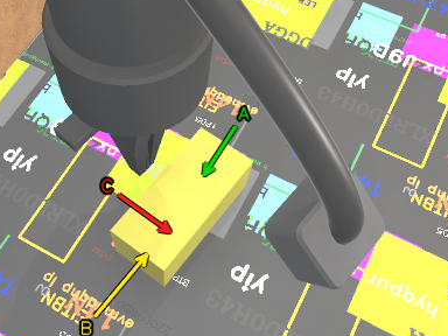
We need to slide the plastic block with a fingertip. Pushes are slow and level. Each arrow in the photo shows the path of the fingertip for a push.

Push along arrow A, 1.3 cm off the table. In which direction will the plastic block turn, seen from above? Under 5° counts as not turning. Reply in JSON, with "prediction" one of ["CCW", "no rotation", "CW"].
{"prediction": "no rotation"}
